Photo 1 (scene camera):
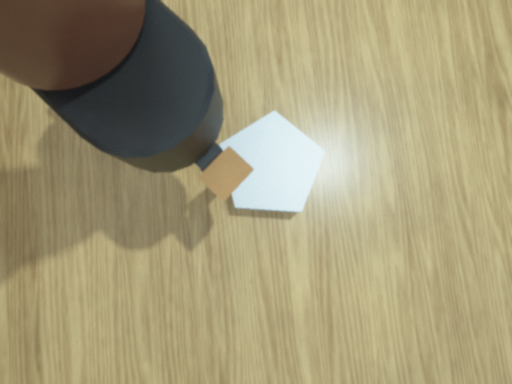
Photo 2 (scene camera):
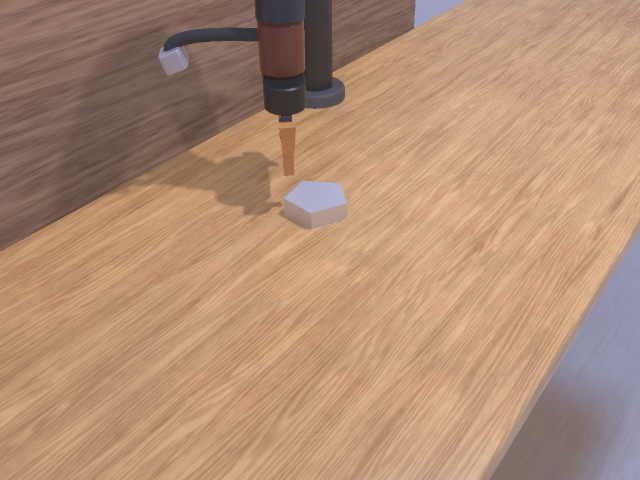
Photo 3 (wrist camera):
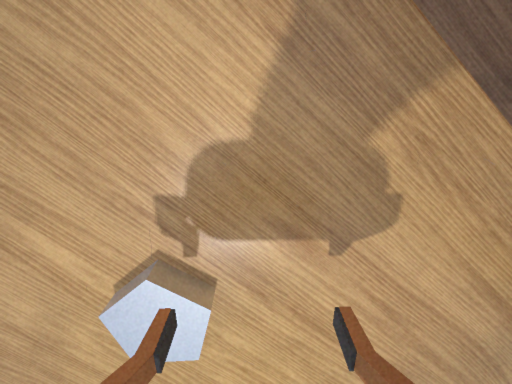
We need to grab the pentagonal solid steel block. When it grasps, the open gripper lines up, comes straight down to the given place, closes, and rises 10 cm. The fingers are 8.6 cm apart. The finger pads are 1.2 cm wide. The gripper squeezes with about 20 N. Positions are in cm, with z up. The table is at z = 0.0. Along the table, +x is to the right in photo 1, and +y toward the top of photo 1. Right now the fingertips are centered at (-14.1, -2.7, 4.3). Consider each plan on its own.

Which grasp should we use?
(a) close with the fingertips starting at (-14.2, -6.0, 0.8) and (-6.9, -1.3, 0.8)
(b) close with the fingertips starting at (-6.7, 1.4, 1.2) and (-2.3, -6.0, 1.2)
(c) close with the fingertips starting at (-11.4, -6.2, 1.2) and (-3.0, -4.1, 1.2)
(c)

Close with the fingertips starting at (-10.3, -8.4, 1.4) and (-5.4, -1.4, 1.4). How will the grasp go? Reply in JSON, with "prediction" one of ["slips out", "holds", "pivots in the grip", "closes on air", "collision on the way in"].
{"prediction": "holds"}

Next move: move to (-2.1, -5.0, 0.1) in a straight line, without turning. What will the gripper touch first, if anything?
The pentagonal solid steel block

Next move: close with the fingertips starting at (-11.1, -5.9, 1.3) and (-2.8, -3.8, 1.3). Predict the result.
It's held firmly, and lifts cleanly.

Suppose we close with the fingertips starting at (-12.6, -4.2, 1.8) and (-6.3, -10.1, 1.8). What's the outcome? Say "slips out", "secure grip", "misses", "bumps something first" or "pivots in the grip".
slips out

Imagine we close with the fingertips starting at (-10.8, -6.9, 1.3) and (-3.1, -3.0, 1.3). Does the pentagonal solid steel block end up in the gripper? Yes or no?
Yes

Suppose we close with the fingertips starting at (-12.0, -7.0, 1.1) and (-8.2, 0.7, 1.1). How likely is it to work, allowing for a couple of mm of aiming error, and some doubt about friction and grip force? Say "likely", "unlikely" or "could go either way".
unlikely

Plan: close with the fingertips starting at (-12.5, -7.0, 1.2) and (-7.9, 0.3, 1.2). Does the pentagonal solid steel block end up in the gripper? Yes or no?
No

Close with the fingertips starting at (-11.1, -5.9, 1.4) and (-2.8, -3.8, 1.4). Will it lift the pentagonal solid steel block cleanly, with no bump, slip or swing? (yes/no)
yes

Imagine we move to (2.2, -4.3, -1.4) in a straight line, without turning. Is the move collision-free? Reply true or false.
false

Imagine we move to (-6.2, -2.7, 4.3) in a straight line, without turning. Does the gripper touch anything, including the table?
No
